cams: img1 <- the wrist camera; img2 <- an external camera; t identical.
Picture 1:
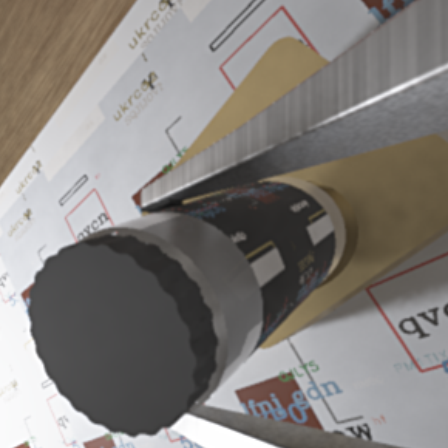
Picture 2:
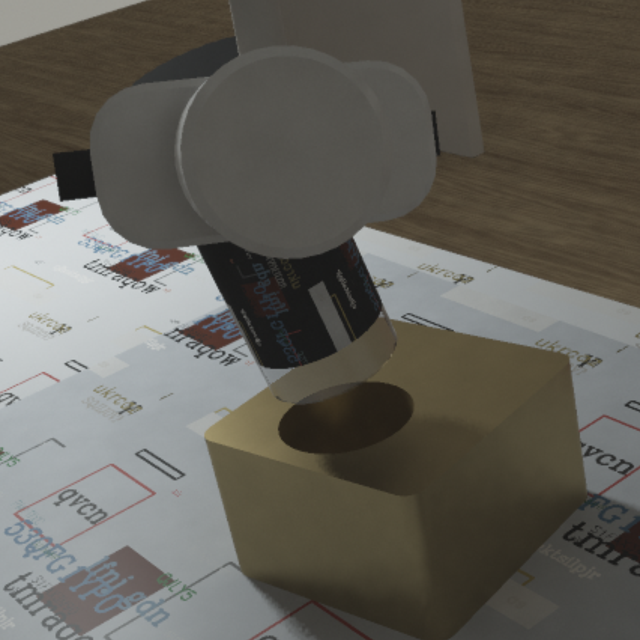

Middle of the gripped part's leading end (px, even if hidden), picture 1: (273, 238)
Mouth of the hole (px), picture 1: (289, 238)
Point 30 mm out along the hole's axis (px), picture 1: (270, 238)
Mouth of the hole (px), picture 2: (346, 416)
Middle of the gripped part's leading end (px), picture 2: (335, 365)
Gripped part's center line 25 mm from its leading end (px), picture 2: (312, 318)
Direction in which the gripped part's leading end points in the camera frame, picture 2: [0.34, 0.83, 0.45]
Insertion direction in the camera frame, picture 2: [0.14, 0.89, 0.44]
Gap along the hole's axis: 26.4 mm
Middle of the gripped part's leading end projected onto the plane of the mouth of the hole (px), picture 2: (346, 416)
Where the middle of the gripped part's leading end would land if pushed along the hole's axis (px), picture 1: (290, 238)

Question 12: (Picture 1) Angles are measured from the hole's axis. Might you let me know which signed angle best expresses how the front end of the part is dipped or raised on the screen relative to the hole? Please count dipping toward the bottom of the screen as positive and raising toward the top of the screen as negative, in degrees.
-12°

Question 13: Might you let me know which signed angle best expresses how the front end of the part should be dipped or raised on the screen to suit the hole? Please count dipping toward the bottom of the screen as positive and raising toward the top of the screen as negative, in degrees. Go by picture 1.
+12°

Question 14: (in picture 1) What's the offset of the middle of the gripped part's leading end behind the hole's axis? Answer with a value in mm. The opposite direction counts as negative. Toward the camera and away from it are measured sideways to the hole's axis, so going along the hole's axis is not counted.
-0.5
